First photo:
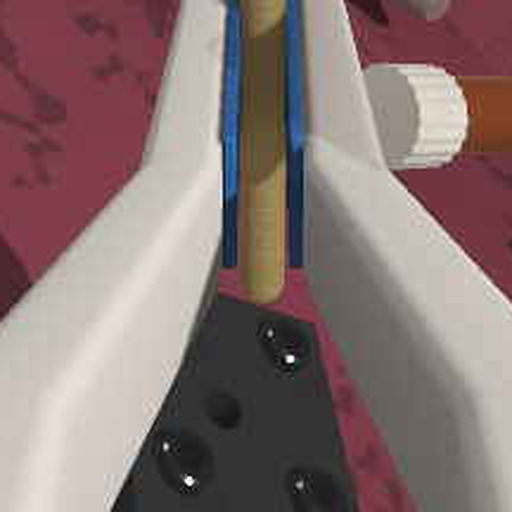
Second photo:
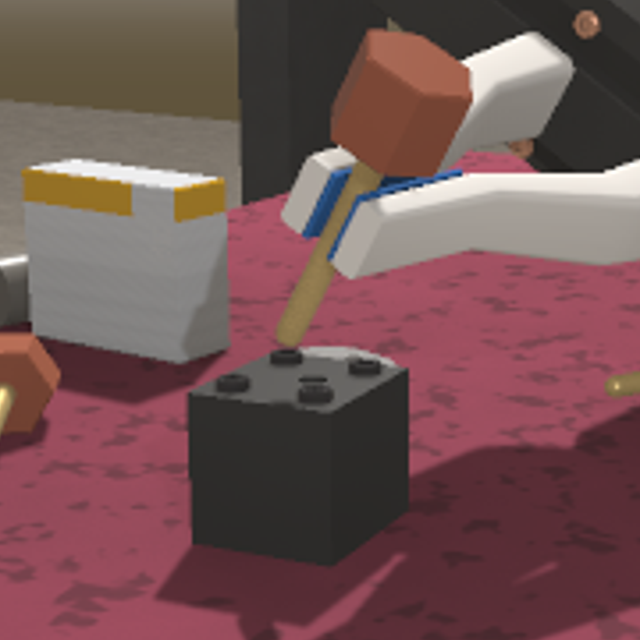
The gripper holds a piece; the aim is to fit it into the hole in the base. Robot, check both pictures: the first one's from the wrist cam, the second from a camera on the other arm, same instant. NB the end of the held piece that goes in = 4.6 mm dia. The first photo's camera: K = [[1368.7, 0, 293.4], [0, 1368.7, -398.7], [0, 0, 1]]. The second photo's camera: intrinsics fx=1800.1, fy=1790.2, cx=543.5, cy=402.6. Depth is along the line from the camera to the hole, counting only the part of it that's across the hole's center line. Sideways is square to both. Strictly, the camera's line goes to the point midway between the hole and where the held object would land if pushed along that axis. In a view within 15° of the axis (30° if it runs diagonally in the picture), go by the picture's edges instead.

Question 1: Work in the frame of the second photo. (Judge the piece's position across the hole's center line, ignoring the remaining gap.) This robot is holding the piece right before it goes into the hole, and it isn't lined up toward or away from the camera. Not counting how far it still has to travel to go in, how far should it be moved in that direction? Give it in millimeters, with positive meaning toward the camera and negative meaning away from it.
-5 mm
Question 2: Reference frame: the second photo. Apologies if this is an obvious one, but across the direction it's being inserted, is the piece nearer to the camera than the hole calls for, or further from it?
nearer
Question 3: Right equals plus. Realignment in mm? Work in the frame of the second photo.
5 mm
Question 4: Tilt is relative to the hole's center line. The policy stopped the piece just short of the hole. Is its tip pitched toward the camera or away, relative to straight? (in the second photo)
Its tip is pitched away from the camera.
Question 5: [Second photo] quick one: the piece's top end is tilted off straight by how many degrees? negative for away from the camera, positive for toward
+22.5°
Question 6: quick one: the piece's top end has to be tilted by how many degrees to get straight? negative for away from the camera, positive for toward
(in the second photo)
-22.5°
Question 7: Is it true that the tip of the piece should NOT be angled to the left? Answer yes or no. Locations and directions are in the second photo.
yes
